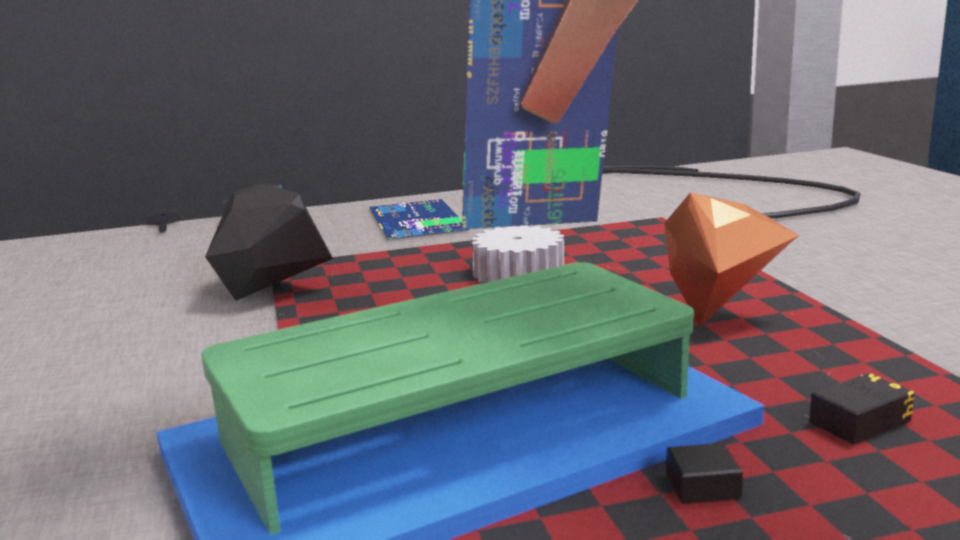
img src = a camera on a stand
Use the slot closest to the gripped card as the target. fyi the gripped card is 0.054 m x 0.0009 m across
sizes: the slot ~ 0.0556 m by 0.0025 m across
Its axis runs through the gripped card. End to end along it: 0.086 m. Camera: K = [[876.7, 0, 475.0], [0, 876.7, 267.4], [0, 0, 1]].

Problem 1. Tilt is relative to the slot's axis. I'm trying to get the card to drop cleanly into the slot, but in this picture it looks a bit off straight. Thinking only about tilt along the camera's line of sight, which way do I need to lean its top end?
Away from the camera

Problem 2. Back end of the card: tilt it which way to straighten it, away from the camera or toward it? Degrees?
Away from the camera, 6°

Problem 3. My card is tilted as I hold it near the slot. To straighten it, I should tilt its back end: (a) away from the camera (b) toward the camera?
a

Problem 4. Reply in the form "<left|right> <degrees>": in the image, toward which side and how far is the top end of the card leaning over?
right 5

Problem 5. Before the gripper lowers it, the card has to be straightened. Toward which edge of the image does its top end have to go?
Left

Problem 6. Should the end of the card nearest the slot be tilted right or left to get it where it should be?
right

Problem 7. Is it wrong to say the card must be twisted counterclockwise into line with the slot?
No

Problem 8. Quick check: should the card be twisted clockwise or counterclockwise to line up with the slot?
counterclockwise

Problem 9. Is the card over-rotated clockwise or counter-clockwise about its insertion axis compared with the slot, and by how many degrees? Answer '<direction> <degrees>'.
clockwise 15

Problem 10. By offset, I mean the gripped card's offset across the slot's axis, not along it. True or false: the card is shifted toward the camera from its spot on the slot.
False

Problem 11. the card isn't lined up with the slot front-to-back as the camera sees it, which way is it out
back, away from the camera

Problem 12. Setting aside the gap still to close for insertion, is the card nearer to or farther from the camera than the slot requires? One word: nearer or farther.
farther

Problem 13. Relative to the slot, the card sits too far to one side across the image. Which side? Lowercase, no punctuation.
right

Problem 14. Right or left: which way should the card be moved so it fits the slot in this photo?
left
